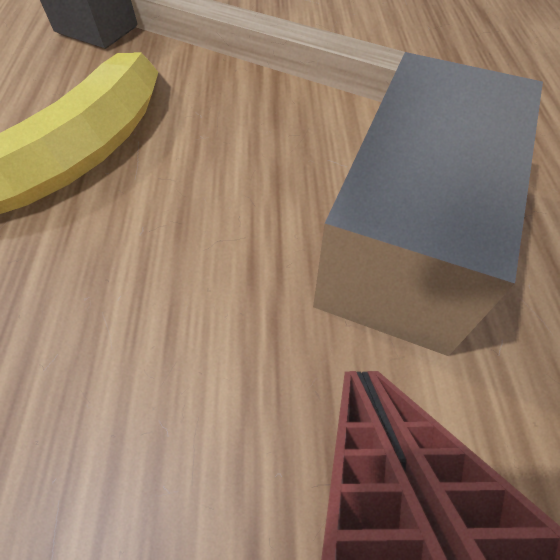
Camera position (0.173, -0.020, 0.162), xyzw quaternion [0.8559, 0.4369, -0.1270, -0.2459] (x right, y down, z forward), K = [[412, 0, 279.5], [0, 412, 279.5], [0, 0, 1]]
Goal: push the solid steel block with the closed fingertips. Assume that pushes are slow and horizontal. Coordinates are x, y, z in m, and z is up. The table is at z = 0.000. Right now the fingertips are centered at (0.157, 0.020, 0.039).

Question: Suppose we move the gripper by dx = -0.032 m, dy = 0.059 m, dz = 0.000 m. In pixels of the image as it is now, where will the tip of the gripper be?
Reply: (422, 238)

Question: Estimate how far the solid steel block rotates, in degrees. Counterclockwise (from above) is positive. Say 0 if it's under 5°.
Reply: 0
